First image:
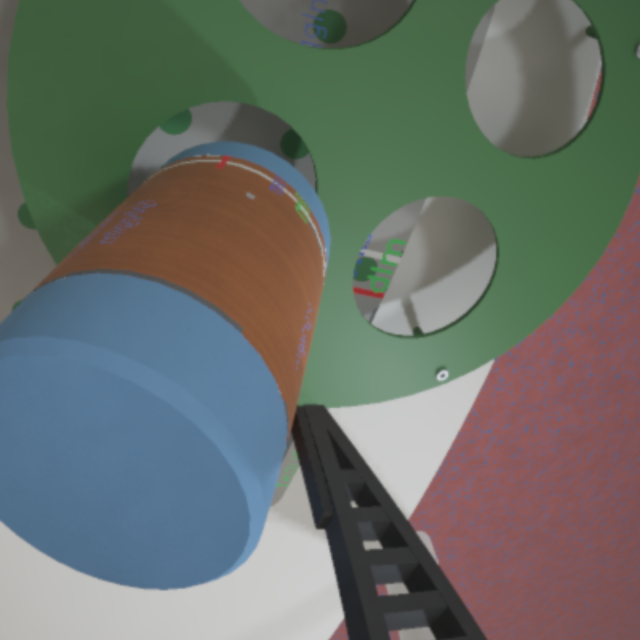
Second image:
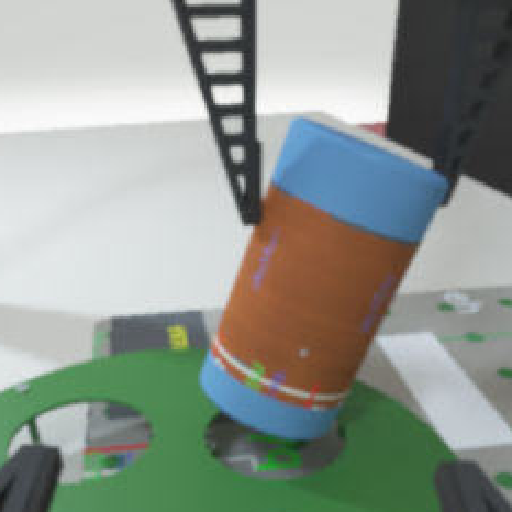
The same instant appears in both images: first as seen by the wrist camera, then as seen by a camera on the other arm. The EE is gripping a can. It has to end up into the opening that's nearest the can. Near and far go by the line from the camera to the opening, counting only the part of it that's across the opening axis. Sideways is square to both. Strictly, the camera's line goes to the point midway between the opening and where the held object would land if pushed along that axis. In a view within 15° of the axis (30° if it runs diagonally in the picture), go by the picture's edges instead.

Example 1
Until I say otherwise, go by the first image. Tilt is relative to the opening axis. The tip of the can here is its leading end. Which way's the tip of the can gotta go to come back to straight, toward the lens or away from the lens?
Toward
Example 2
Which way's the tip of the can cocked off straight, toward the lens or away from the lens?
Away
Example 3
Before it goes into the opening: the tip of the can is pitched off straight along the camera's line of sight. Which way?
Away from the lens
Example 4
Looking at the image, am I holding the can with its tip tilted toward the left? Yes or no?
No
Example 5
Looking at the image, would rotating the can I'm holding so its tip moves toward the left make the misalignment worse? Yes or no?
No
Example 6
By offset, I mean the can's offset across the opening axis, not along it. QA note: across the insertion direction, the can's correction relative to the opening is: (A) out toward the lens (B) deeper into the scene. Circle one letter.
A
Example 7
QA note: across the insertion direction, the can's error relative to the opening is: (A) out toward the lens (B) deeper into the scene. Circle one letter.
B
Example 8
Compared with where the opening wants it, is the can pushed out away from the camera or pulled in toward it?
Pushed out
